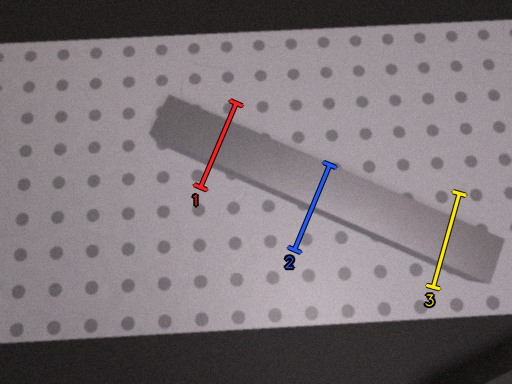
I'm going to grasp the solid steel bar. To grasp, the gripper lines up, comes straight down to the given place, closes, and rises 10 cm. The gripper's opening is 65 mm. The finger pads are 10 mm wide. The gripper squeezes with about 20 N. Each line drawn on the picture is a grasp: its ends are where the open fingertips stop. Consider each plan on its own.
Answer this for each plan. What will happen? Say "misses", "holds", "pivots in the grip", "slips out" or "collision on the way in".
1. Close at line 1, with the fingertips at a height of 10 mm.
pivots in the grip
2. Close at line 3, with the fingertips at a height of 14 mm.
pivots in the grip
